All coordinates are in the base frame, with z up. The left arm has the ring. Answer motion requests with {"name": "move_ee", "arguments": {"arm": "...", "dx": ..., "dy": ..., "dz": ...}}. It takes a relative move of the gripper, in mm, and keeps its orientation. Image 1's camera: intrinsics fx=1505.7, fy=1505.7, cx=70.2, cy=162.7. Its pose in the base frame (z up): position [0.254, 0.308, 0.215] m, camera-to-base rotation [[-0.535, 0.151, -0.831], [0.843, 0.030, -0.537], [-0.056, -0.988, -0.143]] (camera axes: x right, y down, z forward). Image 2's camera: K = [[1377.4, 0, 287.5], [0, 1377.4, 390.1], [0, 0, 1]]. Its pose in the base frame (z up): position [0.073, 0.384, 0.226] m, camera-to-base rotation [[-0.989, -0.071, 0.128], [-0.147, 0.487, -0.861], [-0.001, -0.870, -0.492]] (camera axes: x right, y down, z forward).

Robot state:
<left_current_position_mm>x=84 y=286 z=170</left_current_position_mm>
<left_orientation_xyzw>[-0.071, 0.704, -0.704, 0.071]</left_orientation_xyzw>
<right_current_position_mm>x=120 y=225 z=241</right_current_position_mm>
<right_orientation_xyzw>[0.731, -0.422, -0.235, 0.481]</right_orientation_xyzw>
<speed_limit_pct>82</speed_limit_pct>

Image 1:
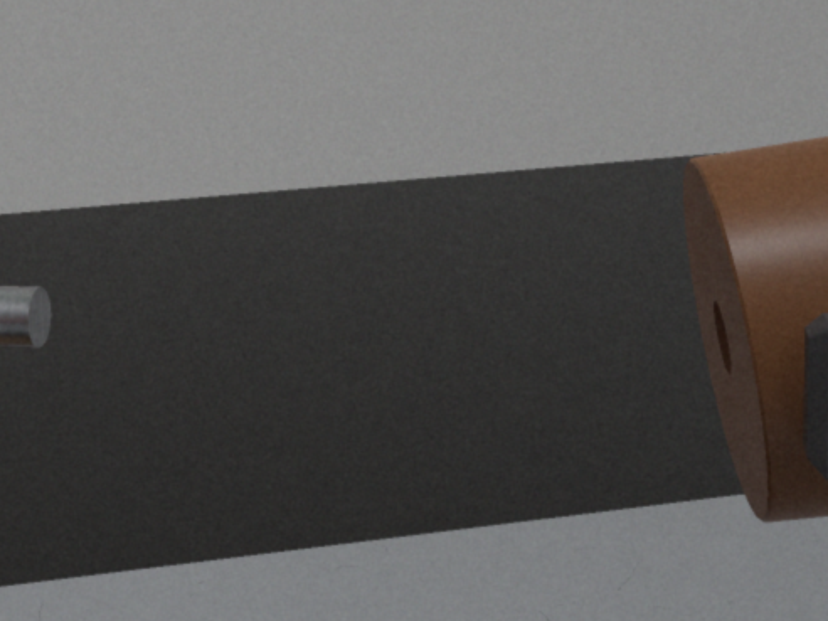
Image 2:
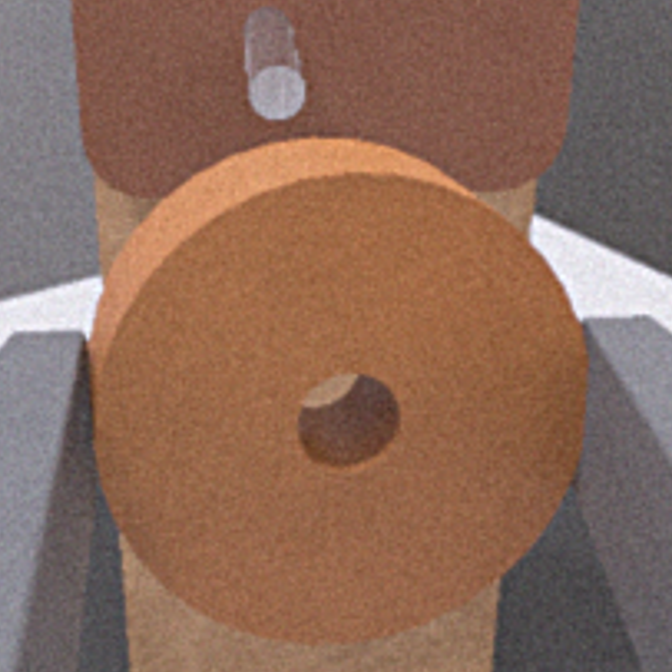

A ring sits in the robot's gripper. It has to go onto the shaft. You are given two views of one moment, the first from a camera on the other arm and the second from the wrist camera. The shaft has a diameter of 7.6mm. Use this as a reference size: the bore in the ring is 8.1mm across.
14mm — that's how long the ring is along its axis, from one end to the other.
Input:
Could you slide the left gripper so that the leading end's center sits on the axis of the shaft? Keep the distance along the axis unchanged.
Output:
{"name": "move_ee", "arguments": {"arm": "left", "dx": -1, "dy": 0, "dz": -1}}
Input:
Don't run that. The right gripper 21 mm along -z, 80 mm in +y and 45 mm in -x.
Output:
{"name": "move_ee", "arguments": {"arm": "right", "dx": -45, "dy": 80, "dz": -21}}
